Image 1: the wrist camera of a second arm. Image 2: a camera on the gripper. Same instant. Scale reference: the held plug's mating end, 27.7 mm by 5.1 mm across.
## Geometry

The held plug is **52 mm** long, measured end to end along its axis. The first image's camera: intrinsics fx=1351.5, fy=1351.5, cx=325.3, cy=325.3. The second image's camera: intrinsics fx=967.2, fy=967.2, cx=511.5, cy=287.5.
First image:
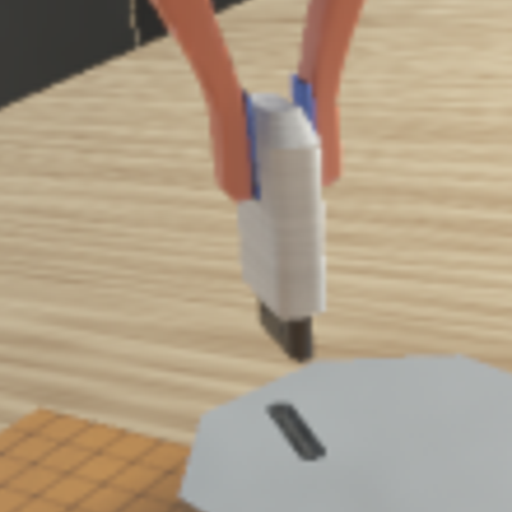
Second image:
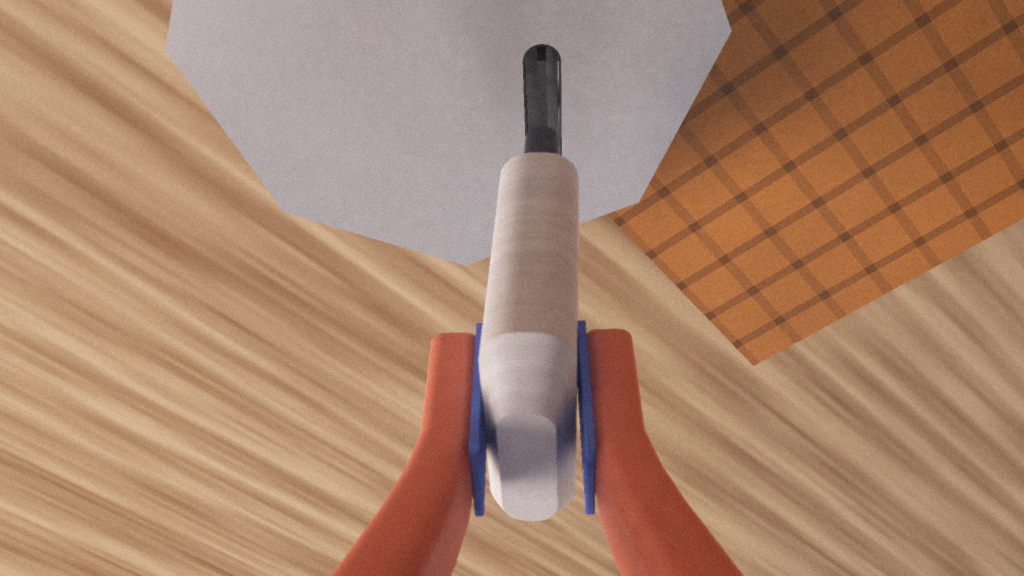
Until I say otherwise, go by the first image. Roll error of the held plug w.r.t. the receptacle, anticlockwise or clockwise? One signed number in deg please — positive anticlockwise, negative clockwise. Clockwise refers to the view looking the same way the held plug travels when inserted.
0
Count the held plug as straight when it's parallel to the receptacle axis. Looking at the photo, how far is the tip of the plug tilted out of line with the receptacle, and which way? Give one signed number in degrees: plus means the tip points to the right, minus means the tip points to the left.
-2°
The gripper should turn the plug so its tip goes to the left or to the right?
So the tip goes to the right.
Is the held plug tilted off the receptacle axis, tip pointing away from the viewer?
No
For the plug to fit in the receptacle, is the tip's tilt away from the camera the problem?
No
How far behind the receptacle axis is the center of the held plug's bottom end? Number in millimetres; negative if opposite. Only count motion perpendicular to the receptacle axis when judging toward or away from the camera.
2
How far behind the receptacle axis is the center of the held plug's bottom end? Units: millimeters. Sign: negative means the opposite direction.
2
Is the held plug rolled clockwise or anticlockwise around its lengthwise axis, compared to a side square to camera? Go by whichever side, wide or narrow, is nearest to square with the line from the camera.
Anticlockwise
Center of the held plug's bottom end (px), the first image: [285, 339]
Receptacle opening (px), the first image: [295, 429]
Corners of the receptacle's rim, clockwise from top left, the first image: [265, 406], [287, 401], [327, 455], [303, 461]
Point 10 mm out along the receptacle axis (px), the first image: [291, 389]
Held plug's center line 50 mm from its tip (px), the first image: [272, 110]
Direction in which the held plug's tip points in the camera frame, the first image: [0.04, 0.93, 0.36]
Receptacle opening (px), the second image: [543, 122]
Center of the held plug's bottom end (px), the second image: [543, 201]
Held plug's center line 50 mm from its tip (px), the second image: [528, 457]
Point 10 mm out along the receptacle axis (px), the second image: [544, 153]
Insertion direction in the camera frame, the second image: [0.01, -0.63, 0.78]
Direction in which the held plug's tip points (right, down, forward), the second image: [0.06, -0.67, 0.74]
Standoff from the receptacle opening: 21 mm
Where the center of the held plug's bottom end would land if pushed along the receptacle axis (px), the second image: [541, 132]
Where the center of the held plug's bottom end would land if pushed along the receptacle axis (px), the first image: [293, 425]
